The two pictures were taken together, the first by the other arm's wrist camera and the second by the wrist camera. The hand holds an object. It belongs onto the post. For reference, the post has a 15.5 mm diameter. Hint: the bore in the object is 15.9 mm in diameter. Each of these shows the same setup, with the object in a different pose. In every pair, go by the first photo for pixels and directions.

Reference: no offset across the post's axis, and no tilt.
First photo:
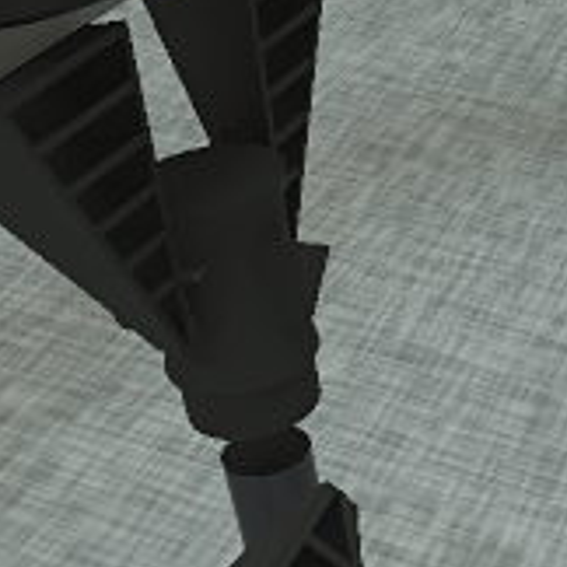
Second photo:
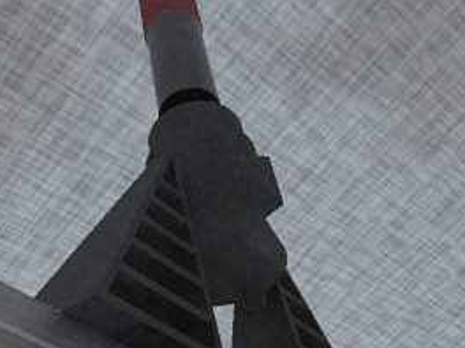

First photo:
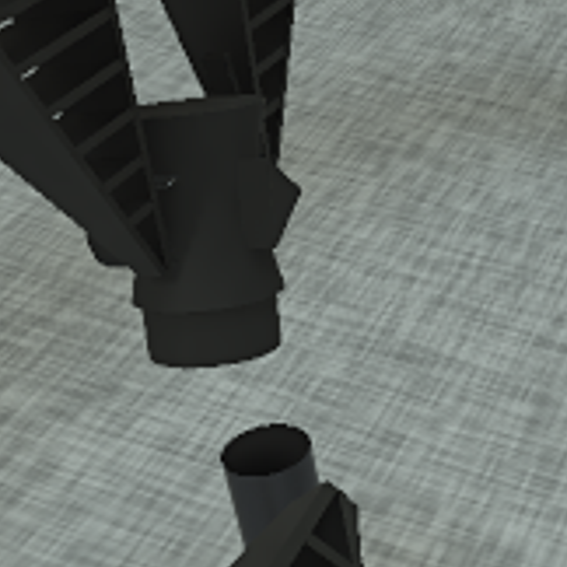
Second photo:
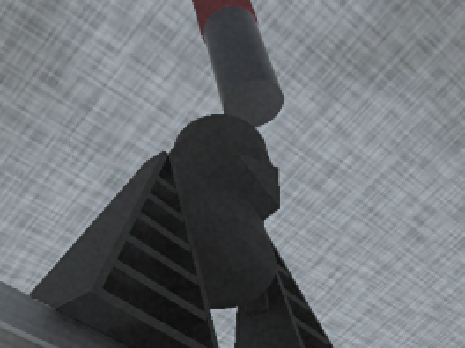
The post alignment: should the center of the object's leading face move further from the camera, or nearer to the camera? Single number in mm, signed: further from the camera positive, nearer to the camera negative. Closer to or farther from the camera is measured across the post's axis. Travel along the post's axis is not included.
-10.3
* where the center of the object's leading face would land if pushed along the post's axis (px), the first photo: (234, 424)
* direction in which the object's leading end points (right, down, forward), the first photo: [0.10, 0.91, 0.41]
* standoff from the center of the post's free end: 14.8 mm

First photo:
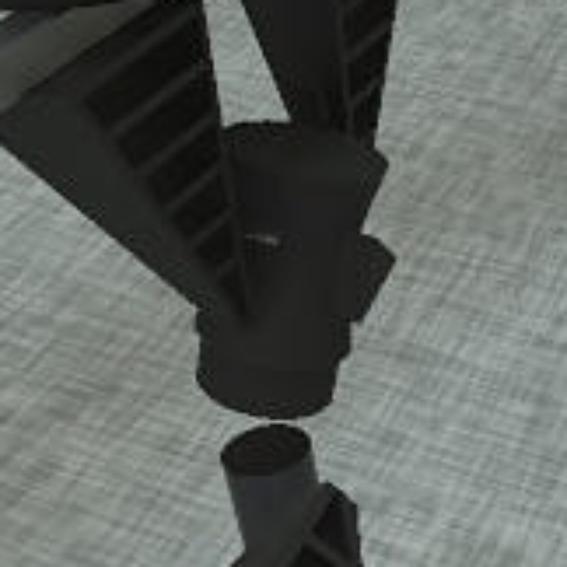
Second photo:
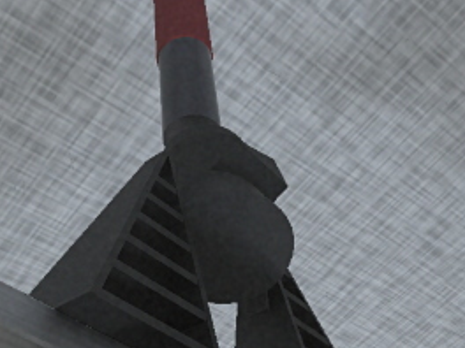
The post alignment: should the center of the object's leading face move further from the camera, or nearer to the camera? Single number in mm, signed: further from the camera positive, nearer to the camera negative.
+1.8
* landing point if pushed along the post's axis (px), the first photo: (279, 452)
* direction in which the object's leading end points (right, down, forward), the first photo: [-0.17, 0.81, 0.57]
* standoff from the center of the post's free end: 12.9 mm
